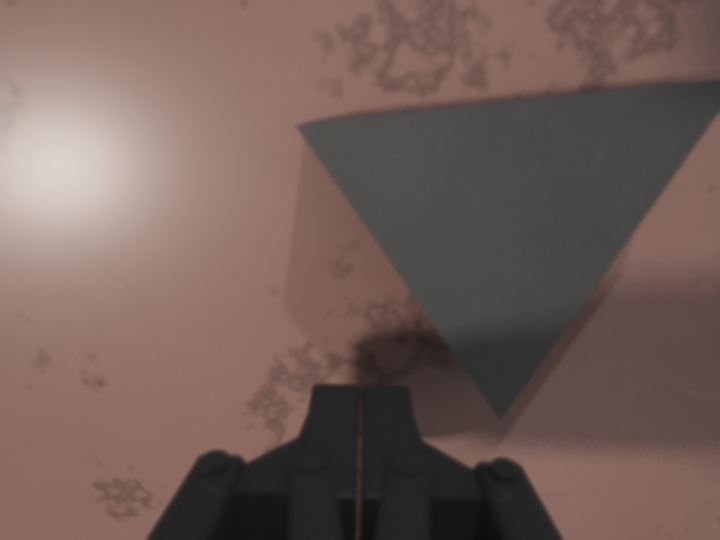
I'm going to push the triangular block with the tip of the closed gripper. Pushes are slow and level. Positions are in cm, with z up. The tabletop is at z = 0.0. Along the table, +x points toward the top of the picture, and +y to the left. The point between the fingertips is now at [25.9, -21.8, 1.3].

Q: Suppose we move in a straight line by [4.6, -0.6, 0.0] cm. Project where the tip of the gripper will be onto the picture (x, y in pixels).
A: [395, 219]

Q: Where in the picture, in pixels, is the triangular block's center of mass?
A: [497, 213]

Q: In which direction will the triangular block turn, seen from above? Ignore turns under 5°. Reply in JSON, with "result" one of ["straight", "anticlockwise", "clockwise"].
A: {"result": "clockwise"}

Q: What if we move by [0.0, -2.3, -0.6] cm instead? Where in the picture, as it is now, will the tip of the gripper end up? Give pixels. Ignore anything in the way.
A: [463, 416]
